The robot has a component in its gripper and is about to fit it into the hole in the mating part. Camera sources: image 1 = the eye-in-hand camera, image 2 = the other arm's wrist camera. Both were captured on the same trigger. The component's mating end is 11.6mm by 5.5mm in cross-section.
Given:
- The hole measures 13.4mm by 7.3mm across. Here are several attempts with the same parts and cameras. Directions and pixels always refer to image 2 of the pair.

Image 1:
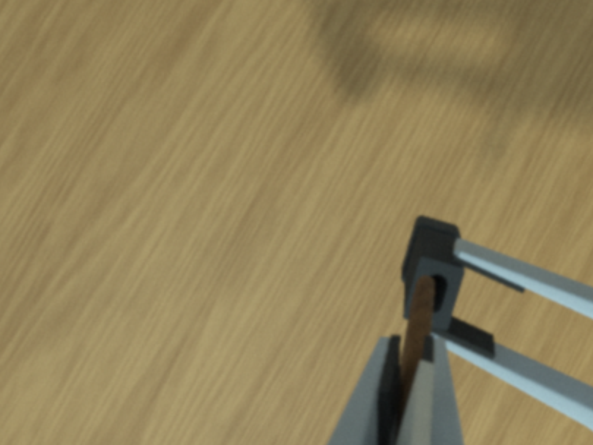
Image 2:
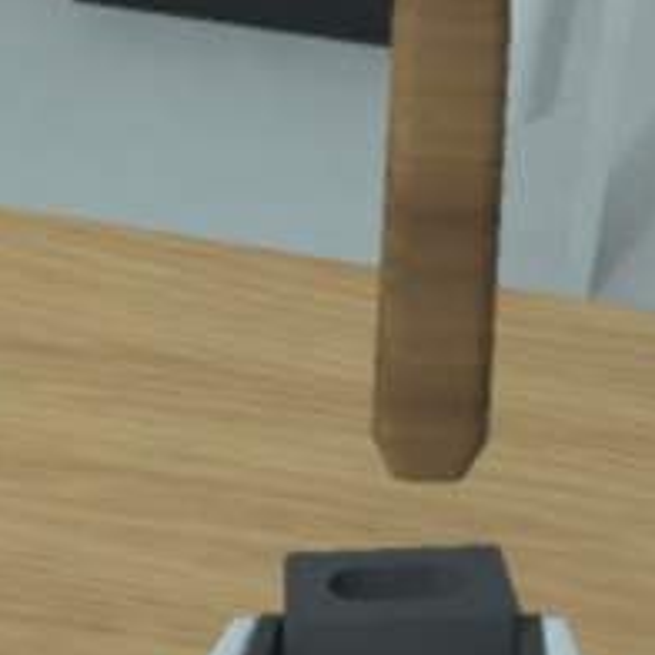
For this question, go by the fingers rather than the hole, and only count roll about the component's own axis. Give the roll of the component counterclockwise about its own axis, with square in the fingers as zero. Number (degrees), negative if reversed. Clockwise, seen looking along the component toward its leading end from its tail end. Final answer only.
-15
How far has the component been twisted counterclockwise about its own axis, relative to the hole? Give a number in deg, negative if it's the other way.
1
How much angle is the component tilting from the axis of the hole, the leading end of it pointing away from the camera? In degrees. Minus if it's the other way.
-4
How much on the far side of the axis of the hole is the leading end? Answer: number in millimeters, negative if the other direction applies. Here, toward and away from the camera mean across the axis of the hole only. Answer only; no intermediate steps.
5.0
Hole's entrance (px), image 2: (398,581)

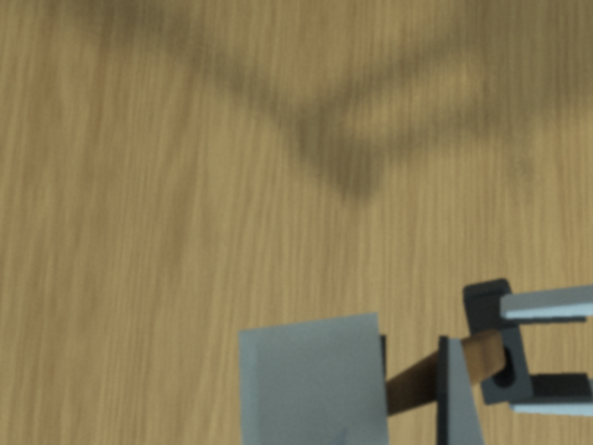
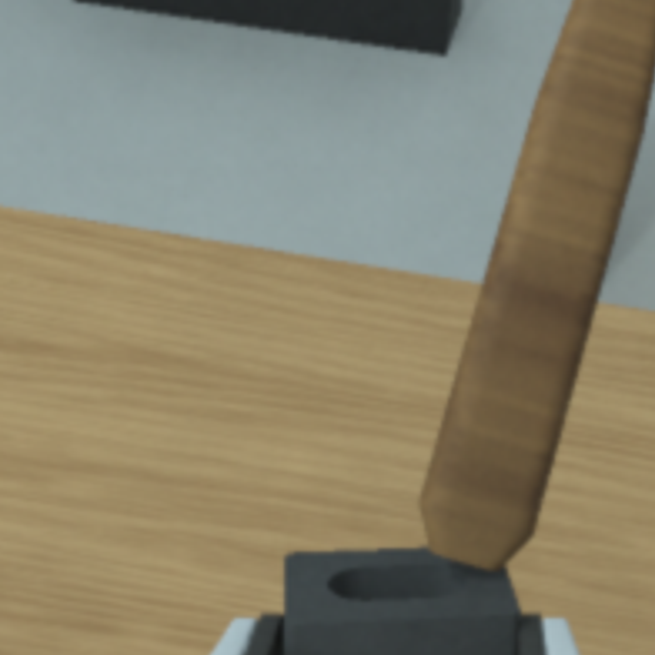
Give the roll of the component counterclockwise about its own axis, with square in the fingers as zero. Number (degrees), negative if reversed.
9
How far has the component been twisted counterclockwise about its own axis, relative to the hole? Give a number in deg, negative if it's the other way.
-1
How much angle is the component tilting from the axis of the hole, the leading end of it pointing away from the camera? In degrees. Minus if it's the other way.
-16
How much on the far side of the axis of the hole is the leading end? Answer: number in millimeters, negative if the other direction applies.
1.0
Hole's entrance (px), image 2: (398,581)
